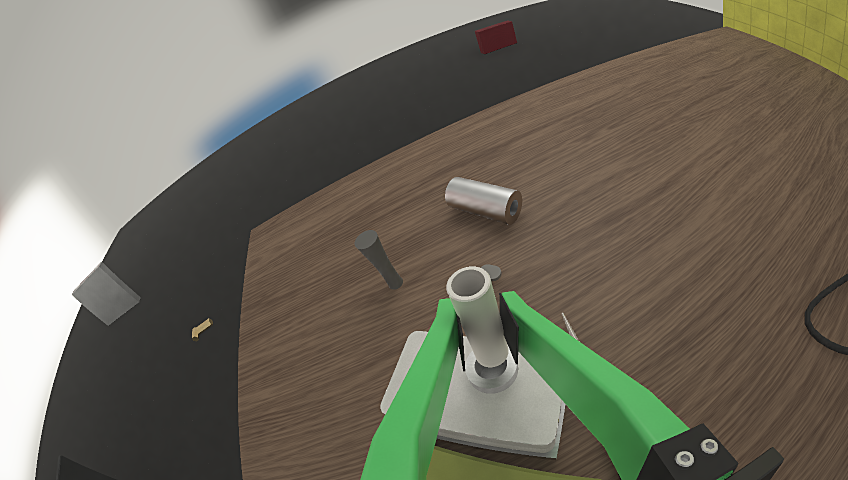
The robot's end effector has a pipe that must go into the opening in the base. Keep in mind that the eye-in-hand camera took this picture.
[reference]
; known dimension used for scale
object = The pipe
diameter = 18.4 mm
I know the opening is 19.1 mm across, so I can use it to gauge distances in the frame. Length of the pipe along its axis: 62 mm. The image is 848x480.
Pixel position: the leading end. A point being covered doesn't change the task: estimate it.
(491, 352)
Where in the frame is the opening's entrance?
(490, 364)
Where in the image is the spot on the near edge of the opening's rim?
(495, 378)
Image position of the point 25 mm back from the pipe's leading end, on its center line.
(483, 329)
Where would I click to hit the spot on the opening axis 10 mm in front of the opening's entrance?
(487, 356)
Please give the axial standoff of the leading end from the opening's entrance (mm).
13.9
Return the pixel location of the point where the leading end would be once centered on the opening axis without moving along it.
(486, 353)
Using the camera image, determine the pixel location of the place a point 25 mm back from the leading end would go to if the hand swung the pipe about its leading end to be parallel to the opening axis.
(483, 328)
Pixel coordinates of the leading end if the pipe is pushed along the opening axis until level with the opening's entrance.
(495, 363)
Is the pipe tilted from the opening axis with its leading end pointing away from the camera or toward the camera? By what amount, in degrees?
1° away
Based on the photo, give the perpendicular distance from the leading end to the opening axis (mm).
2.8
